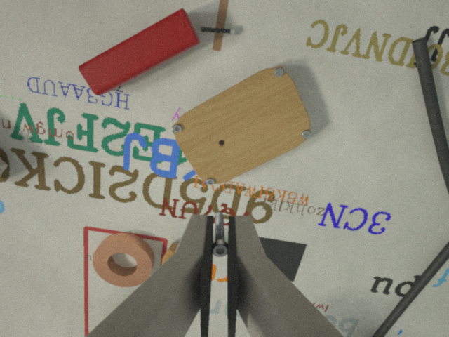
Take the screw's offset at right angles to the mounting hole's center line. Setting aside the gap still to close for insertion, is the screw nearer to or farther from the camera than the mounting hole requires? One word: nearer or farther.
farther
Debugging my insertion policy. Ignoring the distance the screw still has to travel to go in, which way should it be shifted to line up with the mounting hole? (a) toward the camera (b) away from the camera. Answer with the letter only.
a
